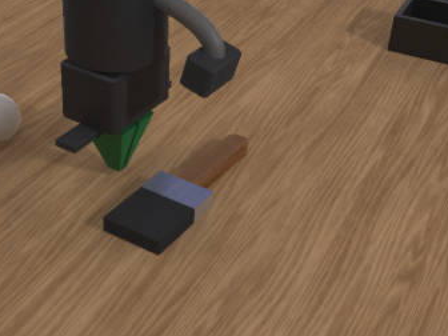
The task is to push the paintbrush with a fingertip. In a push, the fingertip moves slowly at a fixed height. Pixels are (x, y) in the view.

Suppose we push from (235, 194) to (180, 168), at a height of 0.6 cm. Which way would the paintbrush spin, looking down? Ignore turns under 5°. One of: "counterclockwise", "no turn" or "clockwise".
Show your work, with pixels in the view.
In the view, it goes mostly left.
The center of mass is at (180, 193).
The push's line passes above the center of mass.
Pushing left, above the center of mass, turns it counterclockwise.
Answer: counterclockwise
